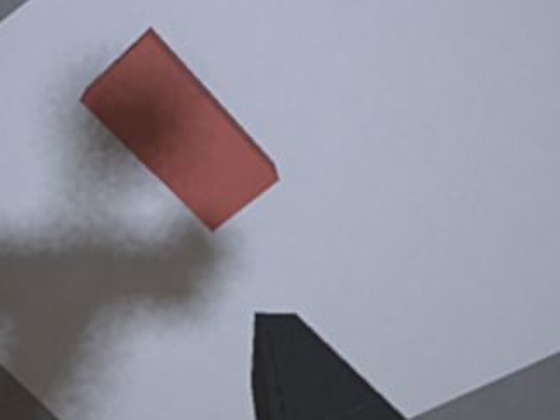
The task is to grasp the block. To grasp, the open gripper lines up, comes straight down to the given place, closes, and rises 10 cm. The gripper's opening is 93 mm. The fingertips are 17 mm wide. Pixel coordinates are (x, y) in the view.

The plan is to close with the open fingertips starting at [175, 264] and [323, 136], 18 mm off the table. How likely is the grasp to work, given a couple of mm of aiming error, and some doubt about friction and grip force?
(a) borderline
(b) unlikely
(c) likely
a
